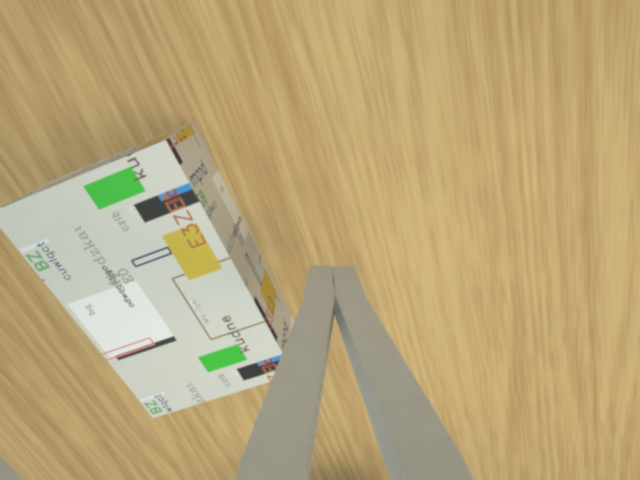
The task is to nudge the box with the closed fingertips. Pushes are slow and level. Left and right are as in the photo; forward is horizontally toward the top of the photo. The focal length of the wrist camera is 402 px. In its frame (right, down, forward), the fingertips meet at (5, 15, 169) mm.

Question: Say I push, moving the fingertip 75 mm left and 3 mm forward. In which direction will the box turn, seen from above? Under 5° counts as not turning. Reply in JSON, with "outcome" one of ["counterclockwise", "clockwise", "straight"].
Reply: {"outcome": "counterclockwise"}
